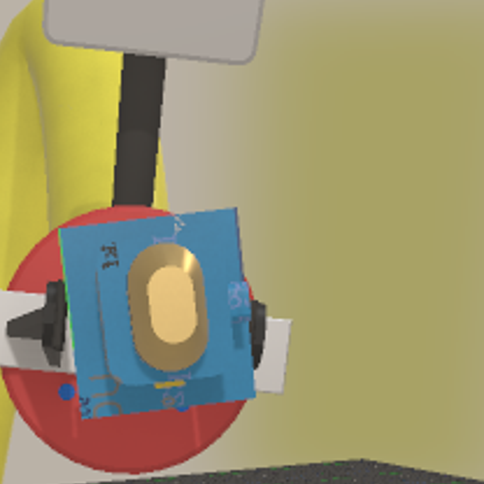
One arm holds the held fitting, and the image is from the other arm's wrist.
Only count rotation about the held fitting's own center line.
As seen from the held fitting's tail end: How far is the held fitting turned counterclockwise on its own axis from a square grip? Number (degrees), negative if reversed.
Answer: -12
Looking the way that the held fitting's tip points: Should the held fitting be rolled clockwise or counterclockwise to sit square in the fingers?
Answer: counterclockwise
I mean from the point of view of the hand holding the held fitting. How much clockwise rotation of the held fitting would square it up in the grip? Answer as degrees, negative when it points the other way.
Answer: -12
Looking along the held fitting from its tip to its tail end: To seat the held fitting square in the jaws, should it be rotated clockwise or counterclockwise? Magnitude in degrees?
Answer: clockwise, 12°
